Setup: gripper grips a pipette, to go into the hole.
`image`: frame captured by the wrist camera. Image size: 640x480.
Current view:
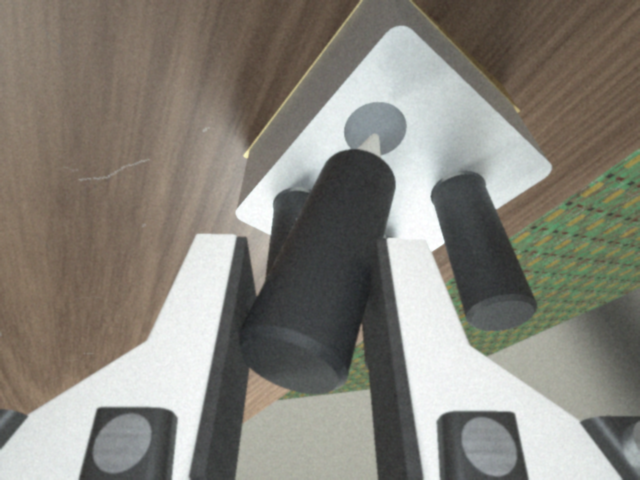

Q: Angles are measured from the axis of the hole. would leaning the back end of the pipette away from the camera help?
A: yes

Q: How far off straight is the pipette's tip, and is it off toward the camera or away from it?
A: 7.4°, away from the camera

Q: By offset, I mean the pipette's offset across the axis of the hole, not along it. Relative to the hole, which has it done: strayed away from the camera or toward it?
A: toward

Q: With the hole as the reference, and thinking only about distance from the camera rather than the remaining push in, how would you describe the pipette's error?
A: Closer to the camera than the target

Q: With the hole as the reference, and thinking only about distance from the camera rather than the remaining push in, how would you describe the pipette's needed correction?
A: Further from the camera

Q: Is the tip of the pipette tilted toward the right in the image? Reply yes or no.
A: yes
